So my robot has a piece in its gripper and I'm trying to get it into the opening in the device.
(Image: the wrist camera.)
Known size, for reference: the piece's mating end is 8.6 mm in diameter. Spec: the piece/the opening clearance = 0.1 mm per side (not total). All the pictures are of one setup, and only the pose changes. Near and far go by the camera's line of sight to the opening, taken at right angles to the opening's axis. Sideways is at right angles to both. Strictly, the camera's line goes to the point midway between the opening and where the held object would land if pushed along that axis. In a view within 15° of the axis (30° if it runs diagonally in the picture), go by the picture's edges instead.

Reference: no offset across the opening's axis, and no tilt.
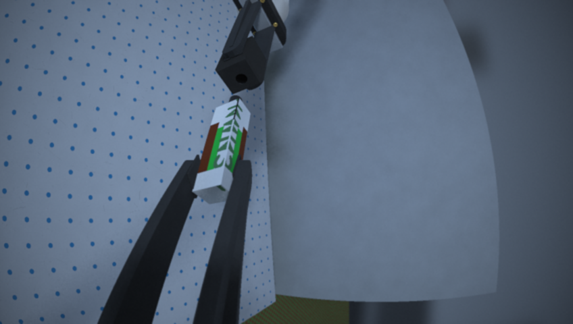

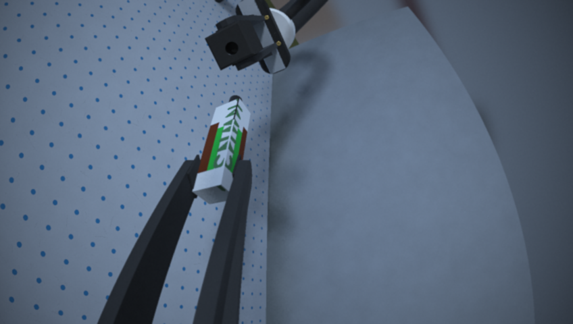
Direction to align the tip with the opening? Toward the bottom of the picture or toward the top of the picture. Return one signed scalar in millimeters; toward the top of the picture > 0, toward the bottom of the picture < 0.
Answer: 33.9
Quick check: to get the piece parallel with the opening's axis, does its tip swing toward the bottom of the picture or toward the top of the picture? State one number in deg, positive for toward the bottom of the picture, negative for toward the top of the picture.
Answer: 21
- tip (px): [235, 99]
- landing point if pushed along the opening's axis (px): [239, 96]
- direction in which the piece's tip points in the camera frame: [0.01, -0.79, 0.61]

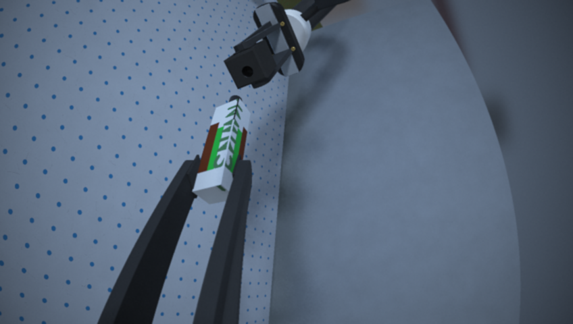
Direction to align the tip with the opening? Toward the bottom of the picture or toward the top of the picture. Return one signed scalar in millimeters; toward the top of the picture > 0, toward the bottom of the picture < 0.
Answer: 10.6
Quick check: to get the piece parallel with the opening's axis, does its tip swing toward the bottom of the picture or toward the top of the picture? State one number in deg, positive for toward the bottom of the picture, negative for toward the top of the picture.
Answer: 15
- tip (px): [235, 99]
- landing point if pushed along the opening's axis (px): [248, 84]
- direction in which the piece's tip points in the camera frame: [0.01, -0.79, 0.61]

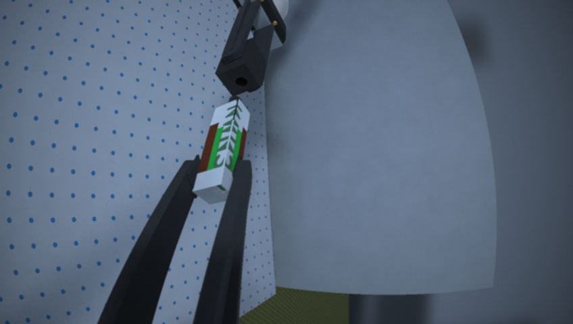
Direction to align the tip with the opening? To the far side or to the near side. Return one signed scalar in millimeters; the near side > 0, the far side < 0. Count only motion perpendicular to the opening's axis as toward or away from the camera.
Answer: -3.3
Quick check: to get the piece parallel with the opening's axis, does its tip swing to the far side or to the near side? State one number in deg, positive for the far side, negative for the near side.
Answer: -3
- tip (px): [235, 100]
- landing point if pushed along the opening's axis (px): [240, 78]
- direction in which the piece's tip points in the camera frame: [0.01, -0.79, 0.62]

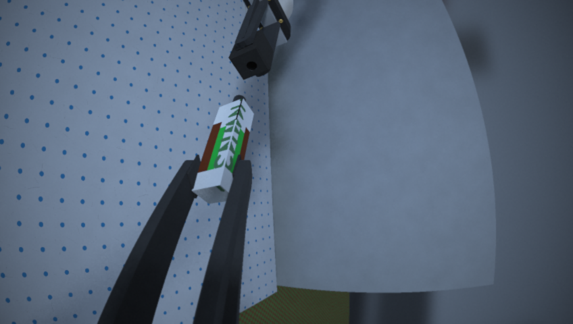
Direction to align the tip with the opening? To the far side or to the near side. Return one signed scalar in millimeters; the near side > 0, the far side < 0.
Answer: -5.8
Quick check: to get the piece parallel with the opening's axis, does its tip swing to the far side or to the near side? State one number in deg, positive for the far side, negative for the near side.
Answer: 1
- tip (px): [239, 99]
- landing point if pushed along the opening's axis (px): [250, 59]
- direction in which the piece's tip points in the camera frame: [0.06, -0.79, 0.61]

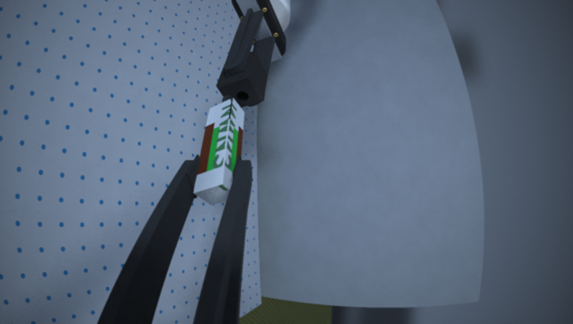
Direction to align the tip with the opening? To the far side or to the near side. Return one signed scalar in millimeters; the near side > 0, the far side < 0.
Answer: -6.5
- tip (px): [228, 99]
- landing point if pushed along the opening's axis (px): [232, 86]
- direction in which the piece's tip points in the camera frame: [-0.06, -0.80, 0.60]

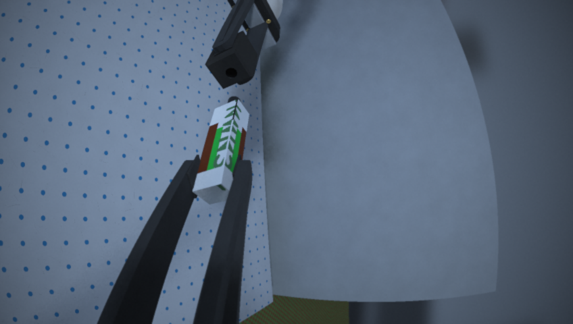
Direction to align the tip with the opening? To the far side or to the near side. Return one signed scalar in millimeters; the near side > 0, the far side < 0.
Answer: 3.2
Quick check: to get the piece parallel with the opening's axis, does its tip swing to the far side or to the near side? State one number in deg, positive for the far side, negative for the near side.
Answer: -1
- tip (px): [234, 101]
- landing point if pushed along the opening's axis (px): [240, 79]
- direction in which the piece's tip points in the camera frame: [0.00, -0.78, 0.62]

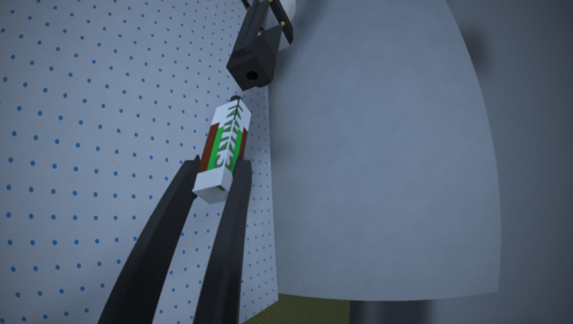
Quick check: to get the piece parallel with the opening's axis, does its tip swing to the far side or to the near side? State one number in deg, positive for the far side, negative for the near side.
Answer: 0
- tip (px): [236, 99]
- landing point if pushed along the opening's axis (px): [243, 76]
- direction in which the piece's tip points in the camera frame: [0.02, -0.79, 0.61]
